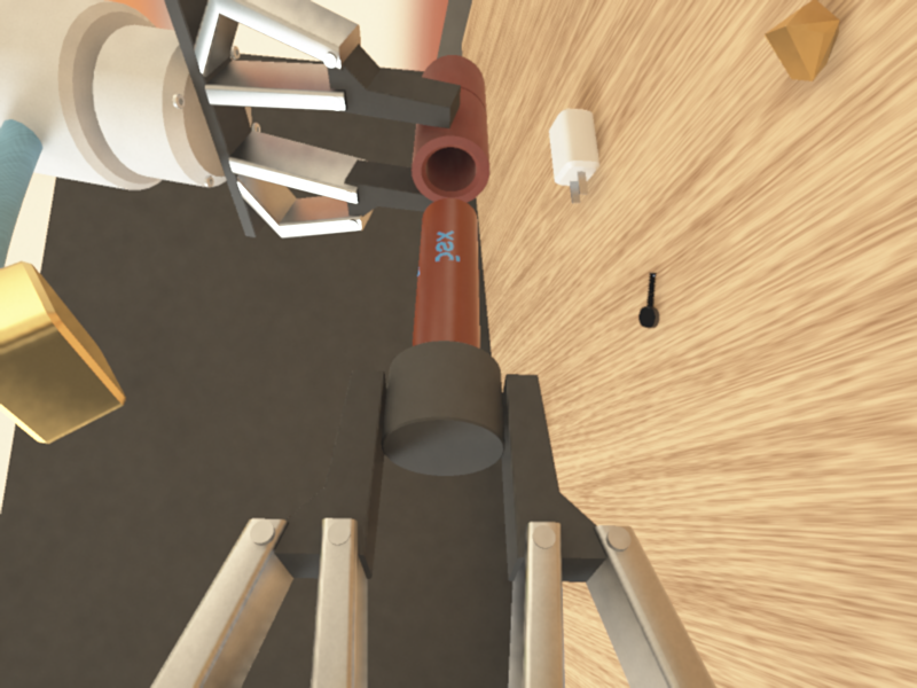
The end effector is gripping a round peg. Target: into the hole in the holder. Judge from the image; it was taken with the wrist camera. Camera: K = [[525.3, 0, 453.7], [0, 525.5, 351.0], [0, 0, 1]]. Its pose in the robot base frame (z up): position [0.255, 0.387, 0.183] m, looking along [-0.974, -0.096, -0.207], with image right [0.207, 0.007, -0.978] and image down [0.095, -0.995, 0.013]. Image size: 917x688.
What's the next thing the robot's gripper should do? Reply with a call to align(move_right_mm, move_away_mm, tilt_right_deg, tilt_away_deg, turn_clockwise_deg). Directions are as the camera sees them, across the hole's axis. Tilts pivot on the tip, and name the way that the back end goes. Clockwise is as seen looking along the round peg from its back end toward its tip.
align(0.0, -0.1, 0, 0, 0)
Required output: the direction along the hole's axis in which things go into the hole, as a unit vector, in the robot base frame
[-0.67, 0.73, -0.15]
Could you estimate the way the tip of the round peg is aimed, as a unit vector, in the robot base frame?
[-0.67, 0.73, -0.15]
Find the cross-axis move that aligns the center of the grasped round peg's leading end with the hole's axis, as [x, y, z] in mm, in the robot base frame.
[0.0, 0.0, 0.0]
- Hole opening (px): (450, 172)
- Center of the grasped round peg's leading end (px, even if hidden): (450, 217)
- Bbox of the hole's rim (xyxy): [425, 149, 476, 194]
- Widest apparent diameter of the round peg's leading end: 43 px
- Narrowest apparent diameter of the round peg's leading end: 35 px
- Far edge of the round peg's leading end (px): (449, 234)
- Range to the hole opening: 21.3 cm
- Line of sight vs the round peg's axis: 38 degrees
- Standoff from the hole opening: 27 mm
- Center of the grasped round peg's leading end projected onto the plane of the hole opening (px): (450, 172)
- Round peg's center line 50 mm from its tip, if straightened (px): (447, 324)
